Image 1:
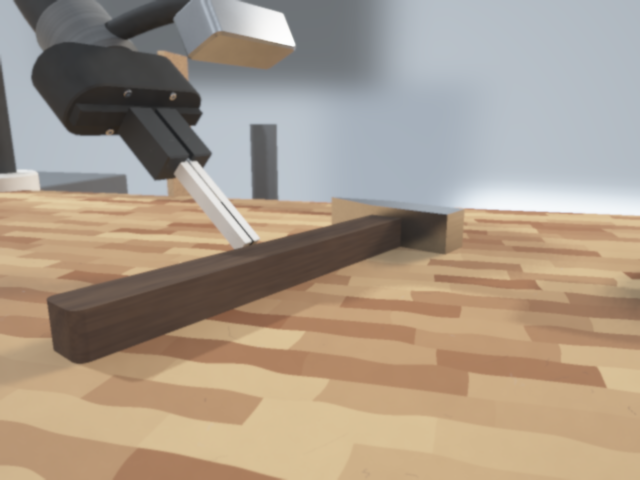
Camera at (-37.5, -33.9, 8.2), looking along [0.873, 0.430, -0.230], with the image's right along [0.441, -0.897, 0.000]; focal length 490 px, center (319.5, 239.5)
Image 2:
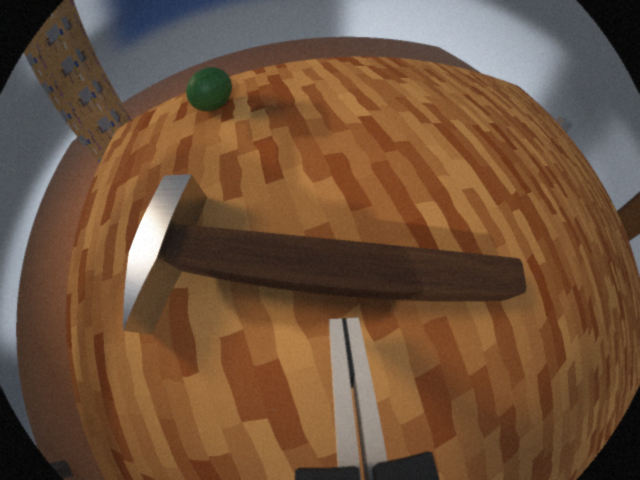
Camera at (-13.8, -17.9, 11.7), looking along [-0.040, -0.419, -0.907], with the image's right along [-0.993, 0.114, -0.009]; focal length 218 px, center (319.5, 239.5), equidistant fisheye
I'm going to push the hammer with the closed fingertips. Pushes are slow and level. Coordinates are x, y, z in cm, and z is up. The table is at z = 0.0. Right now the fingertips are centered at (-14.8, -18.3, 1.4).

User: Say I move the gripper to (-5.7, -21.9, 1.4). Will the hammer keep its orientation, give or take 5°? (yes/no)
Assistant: yes
